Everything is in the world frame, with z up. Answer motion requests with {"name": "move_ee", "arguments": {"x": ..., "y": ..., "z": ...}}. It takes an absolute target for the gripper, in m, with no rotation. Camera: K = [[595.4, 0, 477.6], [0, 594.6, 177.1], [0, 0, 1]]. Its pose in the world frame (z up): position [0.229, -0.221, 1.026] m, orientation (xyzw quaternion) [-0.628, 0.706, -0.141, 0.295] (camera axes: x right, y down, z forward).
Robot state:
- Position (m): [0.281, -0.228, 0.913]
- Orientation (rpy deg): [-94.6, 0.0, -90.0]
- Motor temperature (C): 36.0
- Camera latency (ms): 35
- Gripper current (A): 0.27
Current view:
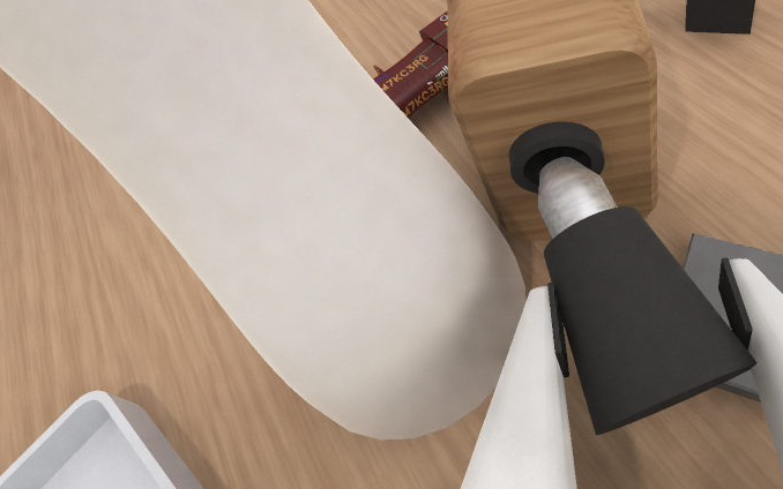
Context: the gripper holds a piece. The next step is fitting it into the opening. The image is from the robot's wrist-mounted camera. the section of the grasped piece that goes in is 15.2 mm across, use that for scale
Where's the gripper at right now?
[0.281, -0.228, 0.913]
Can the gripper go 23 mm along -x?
{"name": "move_ee", "arguments": {"x": 0.258, "y": -0.228, "z": 0.913}}
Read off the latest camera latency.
35 ms
